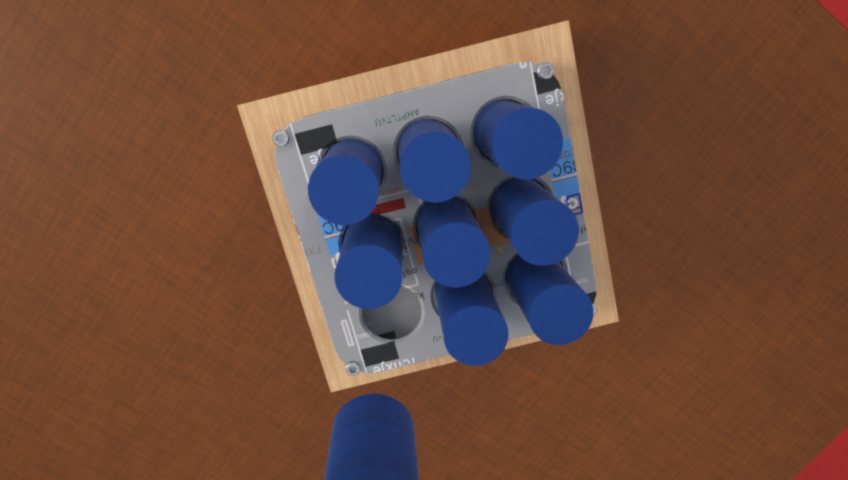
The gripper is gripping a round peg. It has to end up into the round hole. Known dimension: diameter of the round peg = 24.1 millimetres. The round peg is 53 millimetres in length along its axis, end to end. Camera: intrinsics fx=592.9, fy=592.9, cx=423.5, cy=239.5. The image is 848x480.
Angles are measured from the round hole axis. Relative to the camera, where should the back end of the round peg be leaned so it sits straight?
Away from the camera

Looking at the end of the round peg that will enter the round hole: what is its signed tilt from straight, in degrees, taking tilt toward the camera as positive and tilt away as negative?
-2.9°

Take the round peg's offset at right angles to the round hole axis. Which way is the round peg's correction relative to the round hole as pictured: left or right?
Right
